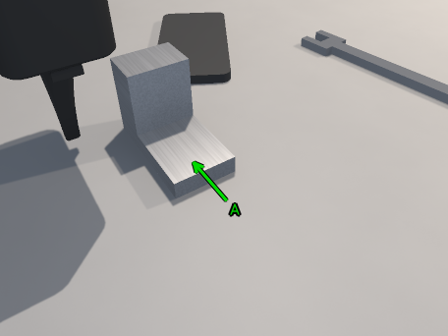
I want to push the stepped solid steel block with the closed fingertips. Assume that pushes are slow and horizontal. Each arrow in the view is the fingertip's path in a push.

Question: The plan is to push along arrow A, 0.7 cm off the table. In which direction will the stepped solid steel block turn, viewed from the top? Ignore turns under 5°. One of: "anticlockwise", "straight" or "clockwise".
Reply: straight
